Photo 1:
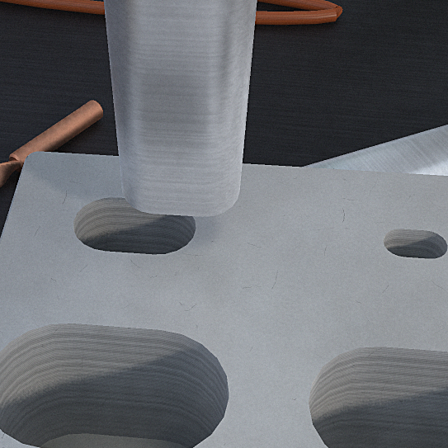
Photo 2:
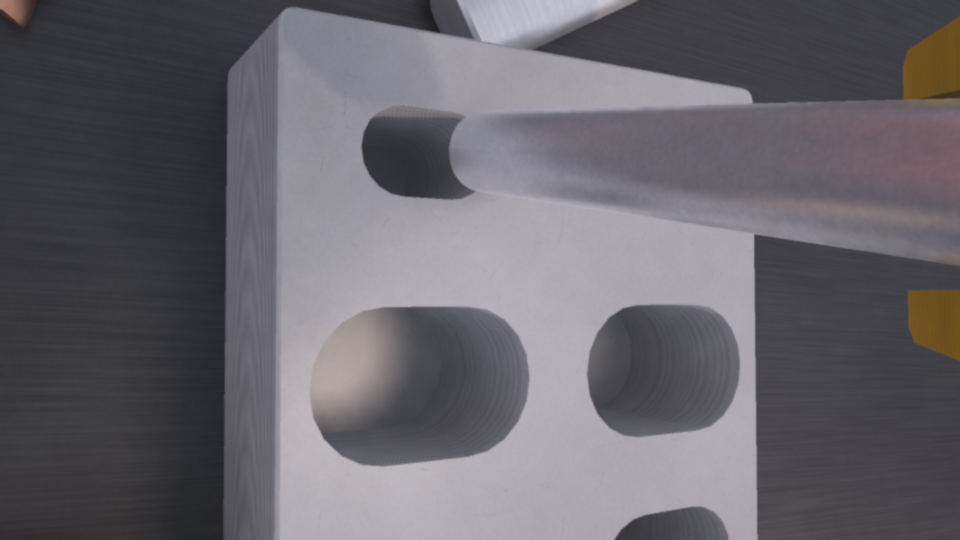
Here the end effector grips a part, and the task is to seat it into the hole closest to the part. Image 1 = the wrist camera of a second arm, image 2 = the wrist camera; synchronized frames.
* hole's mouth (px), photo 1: x=134, y=225
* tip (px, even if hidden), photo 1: x=180, y=189
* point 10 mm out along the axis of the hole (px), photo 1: x=133, y=195
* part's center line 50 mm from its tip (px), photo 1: x=179, y=28
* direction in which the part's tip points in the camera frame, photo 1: [0.03, 0.50, 0.87]
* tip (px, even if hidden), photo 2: x=505, y=153
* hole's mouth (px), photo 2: x=428, y=153
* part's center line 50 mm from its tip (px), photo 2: x=664, y=163
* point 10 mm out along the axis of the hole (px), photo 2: x=448, y=146
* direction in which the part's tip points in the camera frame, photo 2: [-0.49, -0.16, 0.86]
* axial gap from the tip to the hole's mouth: 14 mm
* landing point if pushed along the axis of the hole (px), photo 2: x=474, y=162
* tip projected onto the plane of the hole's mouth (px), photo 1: x=179, y=231
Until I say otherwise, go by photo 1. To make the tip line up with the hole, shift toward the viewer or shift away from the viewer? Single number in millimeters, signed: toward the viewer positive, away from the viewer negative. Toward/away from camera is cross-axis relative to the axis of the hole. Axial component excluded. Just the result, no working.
-2
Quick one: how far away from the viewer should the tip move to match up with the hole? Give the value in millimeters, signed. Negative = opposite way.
2
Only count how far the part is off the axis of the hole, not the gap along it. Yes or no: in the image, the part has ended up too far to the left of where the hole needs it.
No
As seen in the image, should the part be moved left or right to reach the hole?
Left
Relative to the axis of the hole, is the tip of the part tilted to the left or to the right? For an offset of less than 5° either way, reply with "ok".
ok
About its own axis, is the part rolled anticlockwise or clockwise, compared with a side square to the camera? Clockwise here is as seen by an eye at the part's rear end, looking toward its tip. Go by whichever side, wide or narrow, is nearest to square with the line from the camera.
clockwise
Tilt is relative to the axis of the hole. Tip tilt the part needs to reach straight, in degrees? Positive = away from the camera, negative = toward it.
-11°
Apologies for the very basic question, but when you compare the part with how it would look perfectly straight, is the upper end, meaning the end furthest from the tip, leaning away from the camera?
No
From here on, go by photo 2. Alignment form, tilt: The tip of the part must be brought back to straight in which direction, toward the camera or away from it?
The tip must be brought back 4° toward the camera.
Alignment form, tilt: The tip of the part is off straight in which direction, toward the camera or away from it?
The tip is off straight by 4° away from the camera.
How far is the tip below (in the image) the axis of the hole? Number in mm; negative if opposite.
5
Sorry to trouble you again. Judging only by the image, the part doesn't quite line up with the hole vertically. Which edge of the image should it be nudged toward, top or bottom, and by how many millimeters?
Top, 5 mm
